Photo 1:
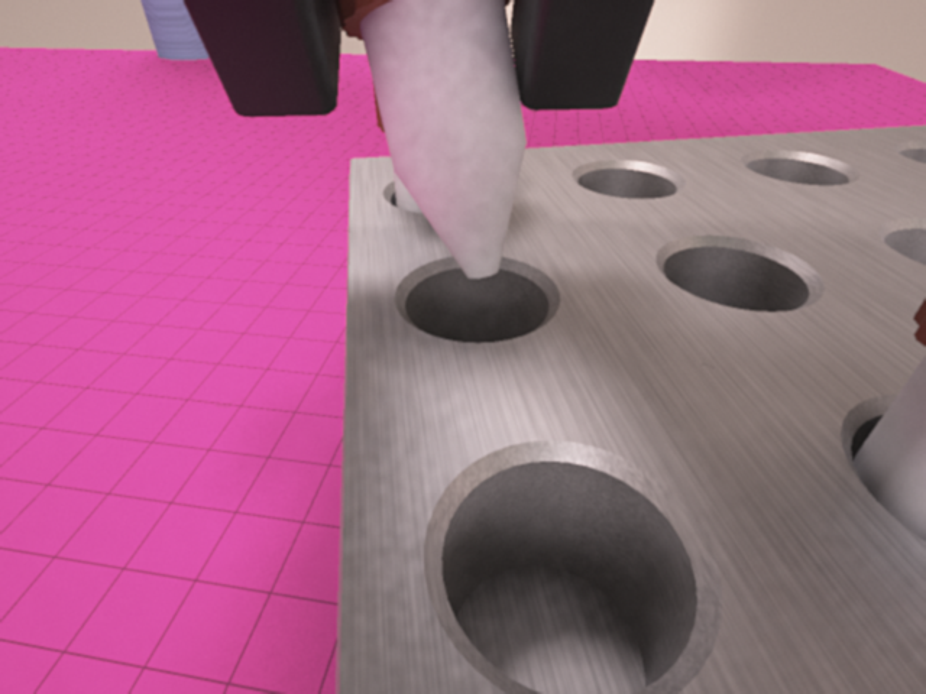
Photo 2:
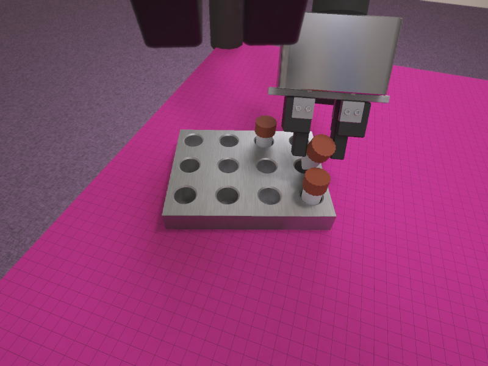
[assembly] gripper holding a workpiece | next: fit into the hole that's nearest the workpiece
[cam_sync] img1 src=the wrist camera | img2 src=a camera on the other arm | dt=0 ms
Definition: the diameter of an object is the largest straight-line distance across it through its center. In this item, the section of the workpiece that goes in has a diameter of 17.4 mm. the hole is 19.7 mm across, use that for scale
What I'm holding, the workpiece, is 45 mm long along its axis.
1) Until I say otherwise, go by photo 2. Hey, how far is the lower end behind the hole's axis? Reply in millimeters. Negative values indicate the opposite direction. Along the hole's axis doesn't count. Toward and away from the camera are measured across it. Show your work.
Photo 2: lower end at (303, 167), hole at (304, 165)
Photo 1: lower end at (482, 274), hole at (477, 293)
Let g be the gap along the axis, d the offset away from photo 2's camera, and s the offset to the right in photo 2
s ≈ -0.2 mm
In photo 2 it looks -1.8 mm out along the axis: 0.73 g + 0.68 d = -1.8
In photo 1 it looks 2.7 mm out along the axis: 0.85 g - 0.52 d + 0.08 s = 2.7
Solving: g = 1.0 mm, d = -3.7 mm
So: -3.7
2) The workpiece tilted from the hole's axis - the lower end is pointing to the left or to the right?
left
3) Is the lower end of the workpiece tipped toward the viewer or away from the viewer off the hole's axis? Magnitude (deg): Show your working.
Lower end at (303, 167)
30 mm back along its center line: (316, 153)
If it were straight, that would be at (310, 144)
The difference has a component of 5.6 px toward the viewer
At about 0.71 px/mm, that's 5.6 / 0.71 = 7.9 mm
Its back end leans asin(7.9 / 30) = 15° that way, so its lower end points away from the viewer
So: 15 deg away
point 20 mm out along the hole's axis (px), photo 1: (478, 140)
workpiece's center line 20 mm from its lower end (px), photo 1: (453, 121)
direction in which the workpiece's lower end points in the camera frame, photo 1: [0.20, 0.92, 0.33]
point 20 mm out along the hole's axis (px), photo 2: (308, 150)
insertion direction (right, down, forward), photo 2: [-0.03, 0.68, 0.73]
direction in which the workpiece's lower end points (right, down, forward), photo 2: [-0.18, 0.39, 0.90]
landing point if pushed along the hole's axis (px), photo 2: (303, 168)
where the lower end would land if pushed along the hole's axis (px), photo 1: (482, 279)
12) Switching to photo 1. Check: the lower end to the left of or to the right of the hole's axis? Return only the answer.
right
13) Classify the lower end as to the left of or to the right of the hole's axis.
right
